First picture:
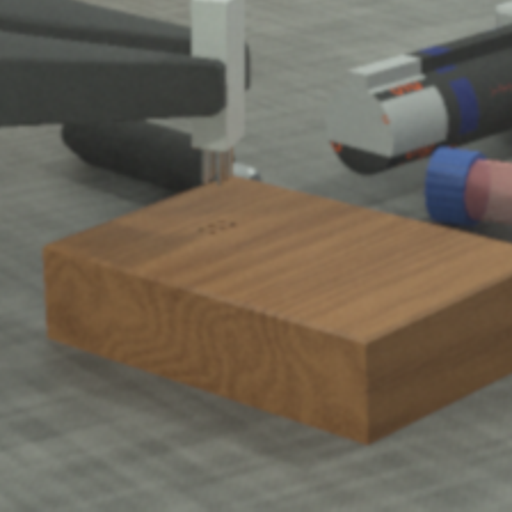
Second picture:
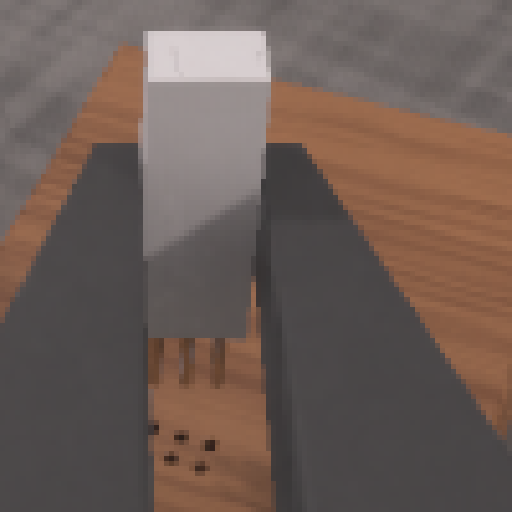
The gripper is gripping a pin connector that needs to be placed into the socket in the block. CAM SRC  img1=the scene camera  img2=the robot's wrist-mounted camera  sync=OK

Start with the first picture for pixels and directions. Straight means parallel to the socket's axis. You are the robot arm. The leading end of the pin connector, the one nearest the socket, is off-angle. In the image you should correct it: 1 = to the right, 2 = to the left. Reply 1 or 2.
1
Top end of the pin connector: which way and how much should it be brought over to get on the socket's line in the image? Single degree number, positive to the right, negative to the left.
-2.1°
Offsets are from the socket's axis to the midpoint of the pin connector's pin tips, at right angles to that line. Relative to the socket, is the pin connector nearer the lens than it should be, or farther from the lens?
Nearer
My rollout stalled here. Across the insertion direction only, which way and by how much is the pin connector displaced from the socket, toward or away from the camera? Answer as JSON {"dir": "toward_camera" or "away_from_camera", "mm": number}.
{"dir": "toward_camera", "mm": 0.8}
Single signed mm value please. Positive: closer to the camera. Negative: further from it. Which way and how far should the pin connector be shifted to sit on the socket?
-0.8
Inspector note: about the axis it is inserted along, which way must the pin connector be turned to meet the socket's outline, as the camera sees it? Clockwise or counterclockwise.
clockwise
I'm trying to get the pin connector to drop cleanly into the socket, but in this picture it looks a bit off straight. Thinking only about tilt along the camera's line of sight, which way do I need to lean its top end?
Away from the camera
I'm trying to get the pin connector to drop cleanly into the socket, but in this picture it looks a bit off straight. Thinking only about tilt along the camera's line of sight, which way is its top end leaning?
Toward the camera
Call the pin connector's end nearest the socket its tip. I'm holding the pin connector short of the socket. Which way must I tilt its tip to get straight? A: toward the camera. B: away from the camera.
A
